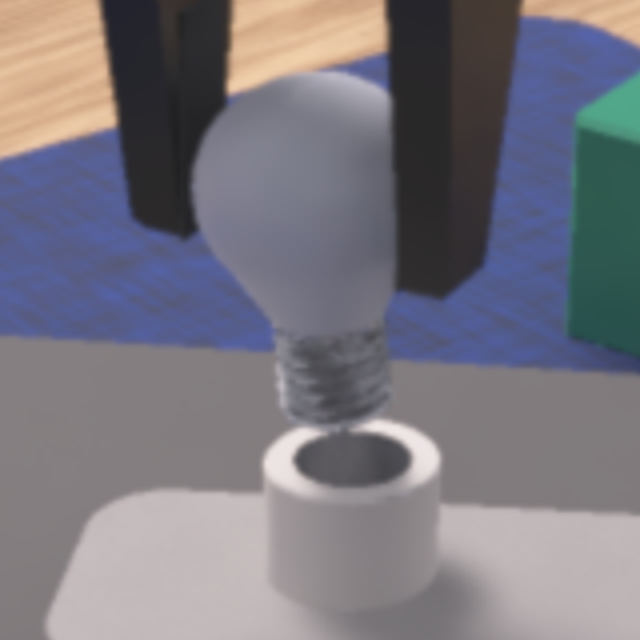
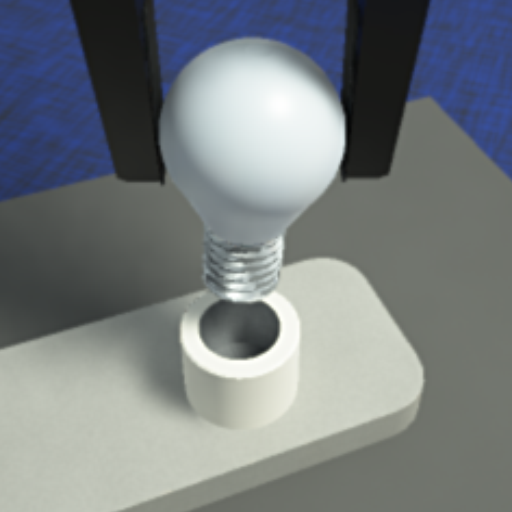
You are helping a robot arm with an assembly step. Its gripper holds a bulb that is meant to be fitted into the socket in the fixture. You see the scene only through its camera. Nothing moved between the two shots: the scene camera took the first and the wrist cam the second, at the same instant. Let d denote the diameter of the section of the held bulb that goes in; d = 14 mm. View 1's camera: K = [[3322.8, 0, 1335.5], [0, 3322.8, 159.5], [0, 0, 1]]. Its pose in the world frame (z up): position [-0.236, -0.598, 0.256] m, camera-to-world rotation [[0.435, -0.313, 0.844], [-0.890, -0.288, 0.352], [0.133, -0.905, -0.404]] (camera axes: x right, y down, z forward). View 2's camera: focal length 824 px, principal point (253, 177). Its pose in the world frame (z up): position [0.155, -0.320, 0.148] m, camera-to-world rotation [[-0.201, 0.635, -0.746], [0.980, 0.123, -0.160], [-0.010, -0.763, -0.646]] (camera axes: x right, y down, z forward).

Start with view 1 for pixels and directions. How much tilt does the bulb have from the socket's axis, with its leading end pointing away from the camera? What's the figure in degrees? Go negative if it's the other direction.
0.6
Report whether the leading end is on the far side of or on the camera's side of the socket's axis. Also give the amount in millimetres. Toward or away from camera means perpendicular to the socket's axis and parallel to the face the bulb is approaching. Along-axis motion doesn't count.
2.9 mm to the camera's side
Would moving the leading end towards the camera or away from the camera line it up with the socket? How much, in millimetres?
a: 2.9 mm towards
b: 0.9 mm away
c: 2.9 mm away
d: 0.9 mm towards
c
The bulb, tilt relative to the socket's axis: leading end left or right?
Right
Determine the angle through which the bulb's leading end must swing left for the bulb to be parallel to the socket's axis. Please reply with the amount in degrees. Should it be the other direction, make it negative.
5.3
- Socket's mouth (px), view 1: (353, 458)
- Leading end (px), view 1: (337, 406)
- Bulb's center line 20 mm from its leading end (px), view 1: (324, 267)
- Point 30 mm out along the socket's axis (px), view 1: (356, 252)
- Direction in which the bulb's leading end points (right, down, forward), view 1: [-0.05, 0.90, 0.44]
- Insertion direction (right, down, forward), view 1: [-0.13, 0.91, 0.40]
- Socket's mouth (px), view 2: (239, 326)
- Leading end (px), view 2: (240, 277)
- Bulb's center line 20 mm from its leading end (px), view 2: (247, 188)
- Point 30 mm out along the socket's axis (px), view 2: (235, 204)
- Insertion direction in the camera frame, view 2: [0.01, 0.76, 0.65]
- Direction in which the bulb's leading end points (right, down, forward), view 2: [-0.07, 0.80, 0.60]
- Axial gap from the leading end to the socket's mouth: 9.4 mm
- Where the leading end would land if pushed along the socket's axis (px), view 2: (241, 312)
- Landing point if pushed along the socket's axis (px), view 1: (336, 470)
